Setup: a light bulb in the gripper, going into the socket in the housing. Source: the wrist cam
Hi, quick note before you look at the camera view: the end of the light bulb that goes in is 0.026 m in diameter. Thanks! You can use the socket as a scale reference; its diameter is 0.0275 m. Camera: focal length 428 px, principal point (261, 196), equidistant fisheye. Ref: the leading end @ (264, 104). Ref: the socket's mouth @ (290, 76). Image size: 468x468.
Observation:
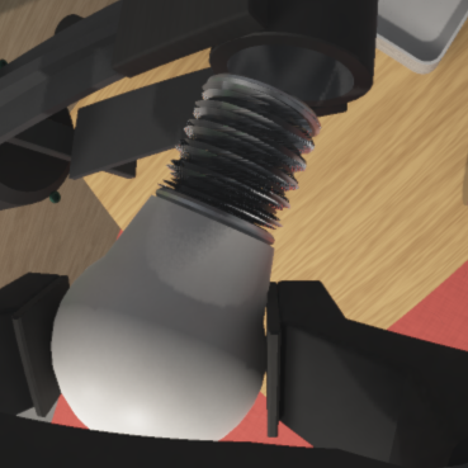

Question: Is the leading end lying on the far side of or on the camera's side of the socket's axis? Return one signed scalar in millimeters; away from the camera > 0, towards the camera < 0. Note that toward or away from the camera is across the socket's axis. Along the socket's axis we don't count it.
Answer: -3
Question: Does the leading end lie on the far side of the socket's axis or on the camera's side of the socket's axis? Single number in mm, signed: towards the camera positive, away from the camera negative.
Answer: 3
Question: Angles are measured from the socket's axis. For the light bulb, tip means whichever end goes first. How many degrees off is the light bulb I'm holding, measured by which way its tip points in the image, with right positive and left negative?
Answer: 14°
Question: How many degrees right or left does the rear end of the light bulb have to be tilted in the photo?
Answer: 14° right.
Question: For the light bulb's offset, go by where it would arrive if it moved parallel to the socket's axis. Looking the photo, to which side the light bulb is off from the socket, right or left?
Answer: Left
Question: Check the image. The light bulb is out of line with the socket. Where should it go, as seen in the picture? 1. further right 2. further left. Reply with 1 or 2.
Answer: 1
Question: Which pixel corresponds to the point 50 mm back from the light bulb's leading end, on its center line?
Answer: (165, 334)
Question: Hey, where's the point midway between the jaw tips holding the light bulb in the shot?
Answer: (166, 327)
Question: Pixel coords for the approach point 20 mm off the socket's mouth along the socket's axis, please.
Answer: (276, 165)
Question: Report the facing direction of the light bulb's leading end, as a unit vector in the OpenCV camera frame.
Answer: [0.39, -0.91, 0.13]
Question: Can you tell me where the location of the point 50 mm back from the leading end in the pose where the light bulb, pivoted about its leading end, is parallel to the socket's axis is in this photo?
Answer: (224, 352)
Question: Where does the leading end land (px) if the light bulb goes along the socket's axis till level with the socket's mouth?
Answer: (270, 68)
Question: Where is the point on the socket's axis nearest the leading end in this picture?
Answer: (284, 111)
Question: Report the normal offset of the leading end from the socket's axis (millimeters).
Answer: 5 mm
